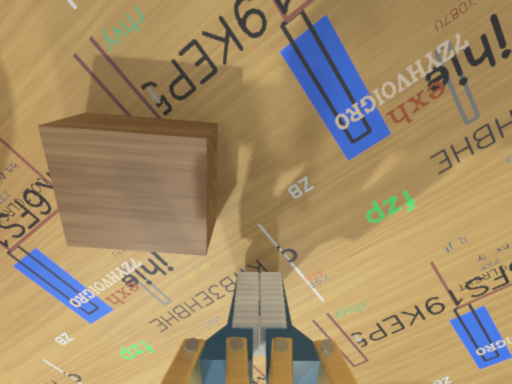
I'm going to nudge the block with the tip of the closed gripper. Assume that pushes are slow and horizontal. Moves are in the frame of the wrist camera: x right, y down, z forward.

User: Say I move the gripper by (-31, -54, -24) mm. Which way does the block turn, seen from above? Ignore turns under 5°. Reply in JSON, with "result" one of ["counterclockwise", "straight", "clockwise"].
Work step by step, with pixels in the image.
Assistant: The push goes from (259, 285) to (180, 164).
In the image, it goes mostly up.
The center of mass is at (144, 182). Projected to the push's height, it's at (149, 178).
The push's line passes right of the center of mass.
Pushing up, right of the center of mass, turns it counterclockwise.
Answer: {"result": "counterclockwise"}

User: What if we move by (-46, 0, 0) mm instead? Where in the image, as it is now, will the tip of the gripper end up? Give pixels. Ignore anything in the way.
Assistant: (161, 285)

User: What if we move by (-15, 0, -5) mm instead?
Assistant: (225, 289)

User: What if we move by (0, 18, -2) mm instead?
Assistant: (259, 326)
